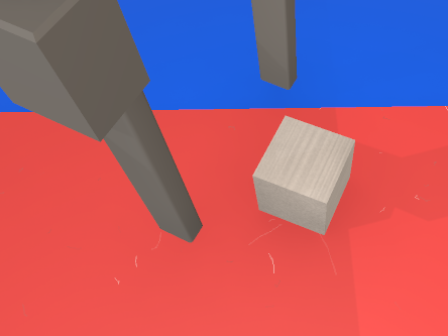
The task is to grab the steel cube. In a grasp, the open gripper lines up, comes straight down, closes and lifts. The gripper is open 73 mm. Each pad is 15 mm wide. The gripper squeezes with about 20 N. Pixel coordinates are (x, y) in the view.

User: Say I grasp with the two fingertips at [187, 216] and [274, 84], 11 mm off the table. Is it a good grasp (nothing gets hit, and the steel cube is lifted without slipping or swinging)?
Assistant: No
